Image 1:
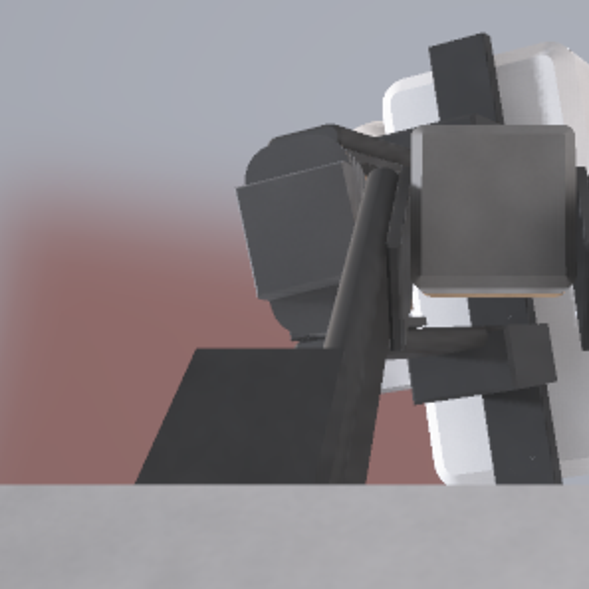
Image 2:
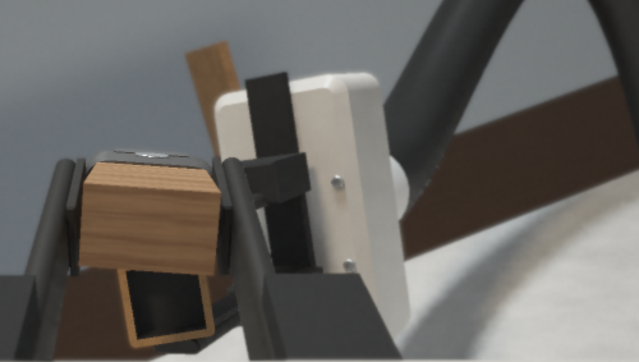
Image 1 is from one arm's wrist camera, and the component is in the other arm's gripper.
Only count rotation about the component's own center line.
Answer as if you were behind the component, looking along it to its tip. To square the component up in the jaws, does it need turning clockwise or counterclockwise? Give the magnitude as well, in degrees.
Counterclockwise, 4 deg

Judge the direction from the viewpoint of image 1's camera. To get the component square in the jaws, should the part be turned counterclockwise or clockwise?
Clockwise
